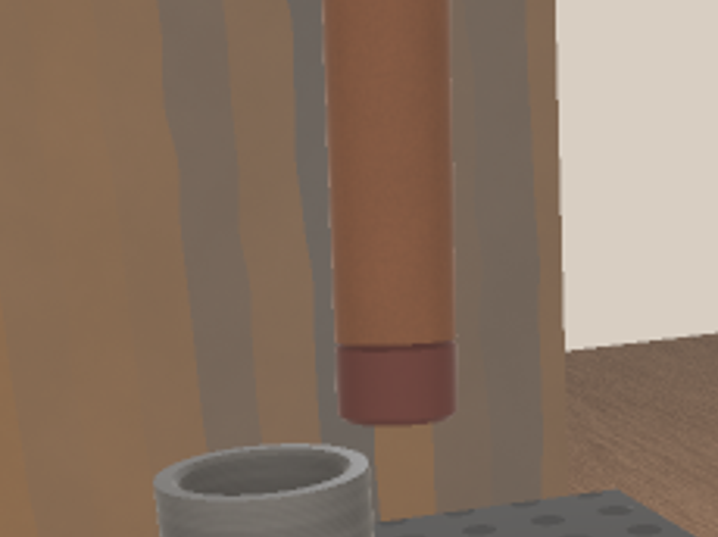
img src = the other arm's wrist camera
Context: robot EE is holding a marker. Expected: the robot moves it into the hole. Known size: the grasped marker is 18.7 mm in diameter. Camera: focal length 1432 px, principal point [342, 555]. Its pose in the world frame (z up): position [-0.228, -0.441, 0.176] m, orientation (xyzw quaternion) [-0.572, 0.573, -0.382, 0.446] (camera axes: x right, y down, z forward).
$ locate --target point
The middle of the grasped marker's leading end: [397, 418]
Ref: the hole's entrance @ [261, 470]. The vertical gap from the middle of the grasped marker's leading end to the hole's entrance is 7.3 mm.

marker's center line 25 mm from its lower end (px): [393, 253]
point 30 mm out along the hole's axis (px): [243, 279]
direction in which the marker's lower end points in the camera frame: [0.04, 0.97, 0.23]
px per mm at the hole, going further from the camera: 1.6
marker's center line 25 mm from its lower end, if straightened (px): [387, 255]
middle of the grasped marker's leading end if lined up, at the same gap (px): [256, 425]
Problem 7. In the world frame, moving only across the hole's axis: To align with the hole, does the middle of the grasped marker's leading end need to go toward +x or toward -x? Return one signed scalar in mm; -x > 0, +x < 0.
-1.2
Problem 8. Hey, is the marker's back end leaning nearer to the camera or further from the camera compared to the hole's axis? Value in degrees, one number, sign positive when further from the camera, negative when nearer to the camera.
4
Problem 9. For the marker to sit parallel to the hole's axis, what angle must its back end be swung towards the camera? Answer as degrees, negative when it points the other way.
4
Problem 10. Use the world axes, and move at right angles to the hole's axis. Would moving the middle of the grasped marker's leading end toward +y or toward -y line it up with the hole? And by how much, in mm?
22.2 mm +y
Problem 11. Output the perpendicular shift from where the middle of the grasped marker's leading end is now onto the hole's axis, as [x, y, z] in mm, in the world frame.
[1.2, 22.2, 0.0]
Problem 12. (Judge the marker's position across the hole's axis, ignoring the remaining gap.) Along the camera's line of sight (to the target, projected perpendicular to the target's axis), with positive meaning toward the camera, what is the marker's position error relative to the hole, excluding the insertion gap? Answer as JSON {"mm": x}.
{"mm": 2.9}
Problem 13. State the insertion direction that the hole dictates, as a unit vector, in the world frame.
[0.00, 0.00, -1.00]
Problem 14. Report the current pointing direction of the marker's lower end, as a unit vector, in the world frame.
[-0.08, 0.03, -1.00]
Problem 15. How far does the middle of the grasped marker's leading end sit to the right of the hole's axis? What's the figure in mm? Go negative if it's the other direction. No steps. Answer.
22.0
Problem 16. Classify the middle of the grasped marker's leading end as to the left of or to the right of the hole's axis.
right
